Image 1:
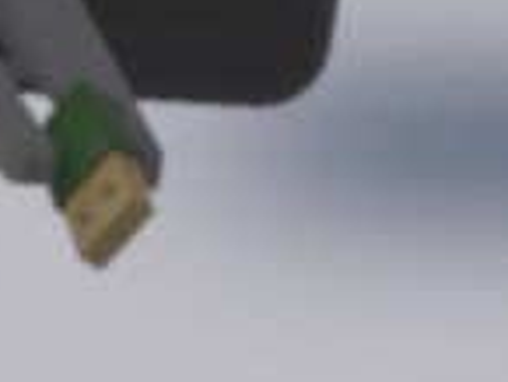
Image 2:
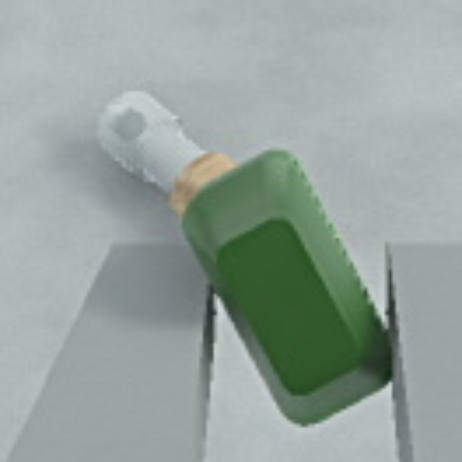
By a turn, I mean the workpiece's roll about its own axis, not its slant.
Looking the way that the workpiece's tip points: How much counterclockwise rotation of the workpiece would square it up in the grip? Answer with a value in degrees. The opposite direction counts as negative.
-28
